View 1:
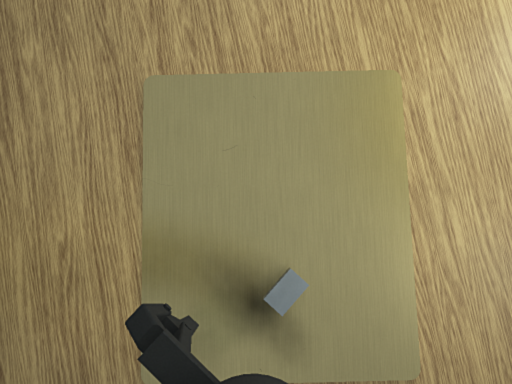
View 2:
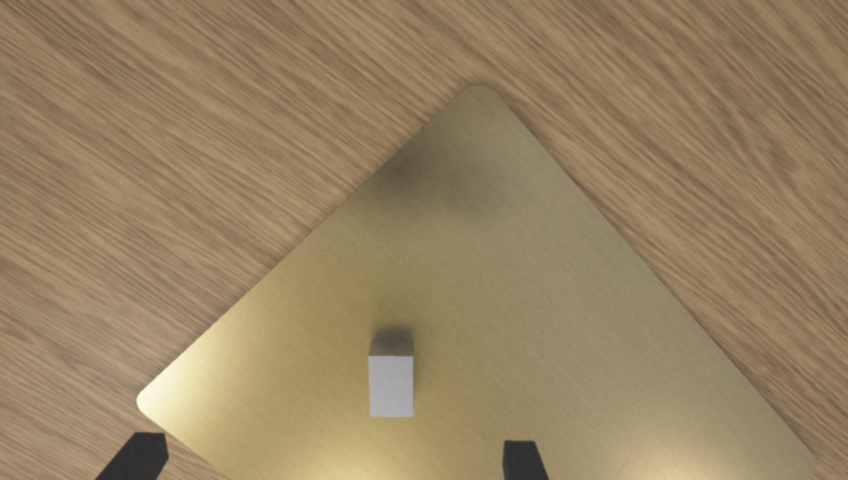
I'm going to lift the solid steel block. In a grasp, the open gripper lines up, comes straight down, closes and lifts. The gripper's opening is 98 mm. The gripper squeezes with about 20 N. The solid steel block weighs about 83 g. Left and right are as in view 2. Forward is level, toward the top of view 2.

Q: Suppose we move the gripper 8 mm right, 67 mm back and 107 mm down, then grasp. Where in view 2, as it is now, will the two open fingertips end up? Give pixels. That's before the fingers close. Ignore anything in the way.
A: (292, 406) and (488, 410)

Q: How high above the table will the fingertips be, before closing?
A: 9 mm

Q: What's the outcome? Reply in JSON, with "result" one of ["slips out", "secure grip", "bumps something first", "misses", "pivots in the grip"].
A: {"result": "secure grip"}

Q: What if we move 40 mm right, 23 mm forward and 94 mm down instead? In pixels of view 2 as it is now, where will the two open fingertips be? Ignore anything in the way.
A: (344, 251) and (575, 256)

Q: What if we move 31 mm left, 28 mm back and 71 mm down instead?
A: (173, 383) and (406, 388)

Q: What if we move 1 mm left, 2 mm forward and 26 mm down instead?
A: (195, 386) and (491, 393)

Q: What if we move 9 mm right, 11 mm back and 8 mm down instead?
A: (211, 456) and (527, 463)

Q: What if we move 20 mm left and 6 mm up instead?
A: (87, 461) and (434, 468)
